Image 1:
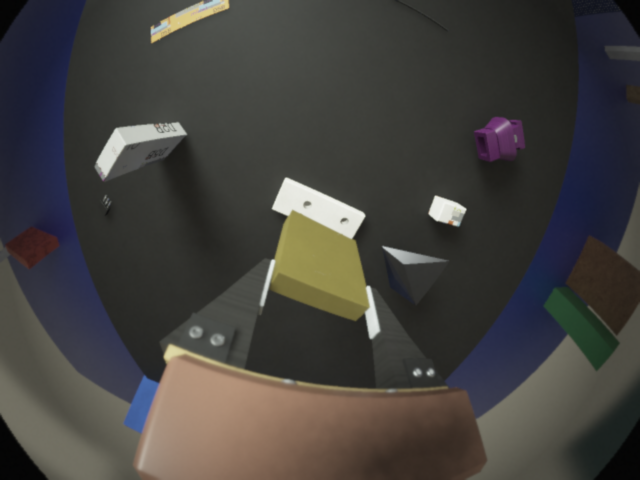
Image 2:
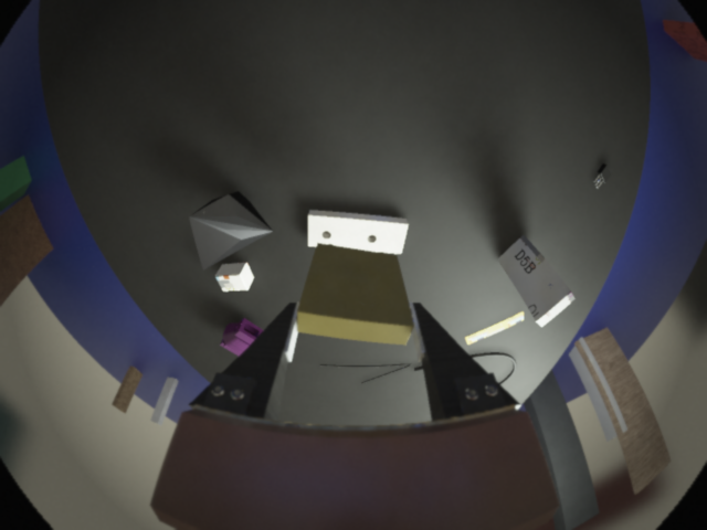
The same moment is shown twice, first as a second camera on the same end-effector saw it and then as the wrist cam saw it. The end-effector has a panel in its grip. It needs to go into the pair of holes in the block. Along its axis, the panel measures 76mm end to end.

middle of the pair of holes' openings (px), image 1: (326, 213)
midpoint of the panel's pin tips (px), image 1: (320, 226)
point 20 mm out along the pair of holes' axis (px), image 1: (327, 222)
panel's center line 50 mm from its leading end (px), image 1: (320, 267)
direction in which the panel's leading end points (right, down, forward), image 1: [-0.01, -0.50, 0.87]
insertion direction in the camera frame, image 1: [-0.03, -0.42, 0.91]
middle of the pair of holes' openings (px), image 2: (349, 237)
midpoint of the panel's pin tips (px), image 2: (355, 251)
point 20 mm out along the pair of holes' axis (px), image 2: (348, 251)
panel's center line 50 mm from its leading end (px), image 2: (355, 295)
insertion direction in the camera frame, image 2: [0.00, -0.57, 0.82]
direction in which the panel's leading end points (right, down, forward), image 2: [0.01, -0.49, 0.87]
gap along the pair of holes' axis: 26 mm
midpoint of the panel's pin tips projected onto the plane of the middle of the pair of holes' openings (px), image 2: (355, 233)
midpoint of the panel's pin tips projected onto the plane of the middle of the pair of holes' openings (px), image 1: (319, 214)

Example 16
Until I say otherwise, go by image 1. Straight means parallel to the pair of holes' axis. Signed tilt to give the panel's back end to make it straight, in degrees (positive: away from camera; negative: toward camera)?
-5°

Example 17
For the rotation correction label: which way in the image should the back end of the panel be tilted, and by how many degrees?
Right, 2°

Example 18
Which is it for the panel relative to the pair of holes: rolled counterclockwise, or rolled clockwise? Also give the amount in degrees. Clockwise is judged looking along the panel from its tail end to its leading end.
clockwise, 4 degrees

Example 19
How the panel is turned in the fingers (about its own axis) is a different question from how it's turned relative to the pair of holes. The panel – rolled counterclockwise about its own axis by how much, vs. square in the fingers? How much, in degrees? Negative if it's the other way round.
-10

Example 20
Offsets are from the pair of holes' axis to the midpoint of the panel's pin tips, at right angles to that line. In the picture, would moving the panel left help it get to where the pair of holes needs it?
No

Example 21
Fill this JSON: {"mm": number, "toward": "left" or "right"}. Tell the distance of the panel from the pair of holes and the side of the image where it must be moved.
{"mm": 6, "toward": "right"}
